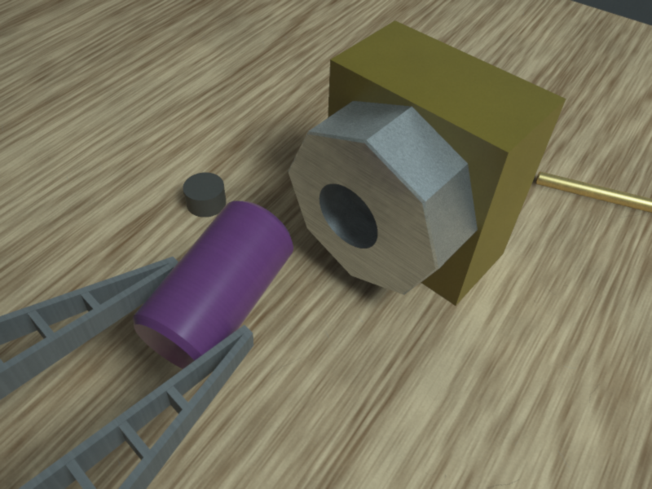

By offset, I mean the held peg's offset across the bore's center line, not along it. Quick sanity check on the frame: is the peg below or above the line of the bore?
Above
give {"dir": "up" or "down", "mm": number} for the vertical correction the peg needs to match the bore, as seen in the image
{"dir": "down", "mm": 16.3}
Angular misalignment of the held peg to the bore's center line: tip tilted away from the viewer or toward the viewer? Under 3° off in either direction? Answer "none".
none
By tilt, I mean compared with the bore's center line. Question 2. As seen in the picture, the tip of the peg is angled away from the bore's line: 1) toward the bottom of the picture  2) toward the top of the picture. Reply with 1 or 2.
2
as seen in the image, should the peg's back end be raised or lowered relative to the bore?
it should be raised.
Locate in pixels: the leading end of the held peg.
(261, 226)
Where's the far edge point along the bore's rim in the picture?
(331, 228)
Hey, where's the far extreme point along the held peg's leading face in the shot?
(250, 236)
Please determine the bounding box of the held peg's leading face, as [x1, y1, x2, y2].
[232, 201, 291, 250]
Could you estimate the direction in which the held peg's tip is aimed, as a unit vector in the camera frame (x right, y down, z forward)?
[0.49, -0.72, 0.49]
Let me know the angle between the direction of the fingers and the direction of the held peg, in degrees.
17.2°
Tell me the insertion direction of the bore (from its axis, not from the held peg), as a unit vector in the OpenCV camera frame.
[0.66, -0.56, 0.50]
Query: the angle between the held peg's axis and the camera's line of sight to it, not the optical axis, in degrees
62.8°
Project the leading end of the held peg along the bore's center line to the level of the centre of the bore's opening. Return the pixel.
(323, 179)
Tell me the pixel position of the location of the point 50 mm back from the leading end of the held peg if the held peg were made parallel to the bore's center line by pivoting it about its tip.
(141, 316)
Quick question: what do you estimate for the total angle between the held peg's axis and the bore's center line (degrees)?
13.8°
